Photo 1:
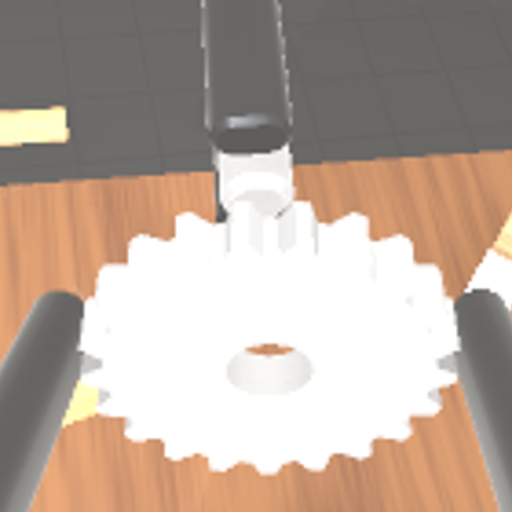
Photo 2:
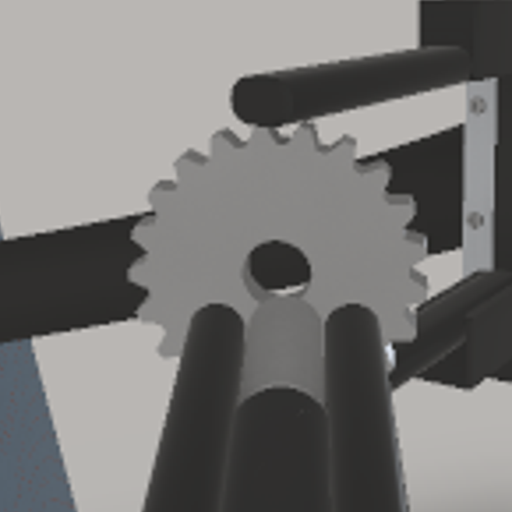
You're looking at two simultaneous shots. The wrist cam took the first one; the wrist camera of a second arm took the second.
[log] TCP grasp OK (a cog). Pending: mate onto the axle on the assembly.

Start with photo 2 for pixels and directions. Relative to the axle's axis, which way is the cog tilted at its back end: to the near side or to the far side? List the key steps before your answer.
Leading end at [276, 274]
10 mm back along its center line: [282, 259]
If it were straight, that would be at [278, 256]
The difference has a component of 2.6 px to the far side
At about 4.7 px/mm, that's 2.6 / 4.7 = 0.6 mm
Its back end leans asin(0.6 / 10) = 3° that way, so its leading end points to the near side
Final answer: Far side
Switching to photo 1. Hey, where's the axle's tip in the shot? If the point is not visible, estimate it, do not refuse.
[257, 205]
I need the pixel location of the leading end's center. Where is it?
[269, 329]
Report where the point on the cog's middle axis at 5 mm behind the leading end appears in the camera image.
[269, 355]
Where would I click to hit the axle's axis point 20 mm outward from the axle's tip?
[265, 302]
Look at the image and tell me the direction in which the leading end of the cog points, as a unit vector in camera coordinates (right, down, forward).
[-0.02, -0.68, 0.74]
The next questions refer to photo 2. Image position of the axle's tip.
[285, 326]
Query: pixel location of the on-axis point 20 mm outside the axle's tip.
[287, 282]
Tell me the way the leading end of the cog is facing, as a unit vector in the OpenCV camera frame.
[-0.09, 0.20, -0.97]
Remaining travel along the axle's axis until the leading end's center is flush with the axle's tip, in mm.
23.7 mm
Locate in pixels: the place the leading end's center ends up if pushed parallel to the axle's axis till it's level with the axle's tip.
[273, 324]
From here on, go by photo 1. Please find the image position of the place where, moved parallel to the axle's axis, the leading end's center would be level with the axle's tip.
[259, 212]
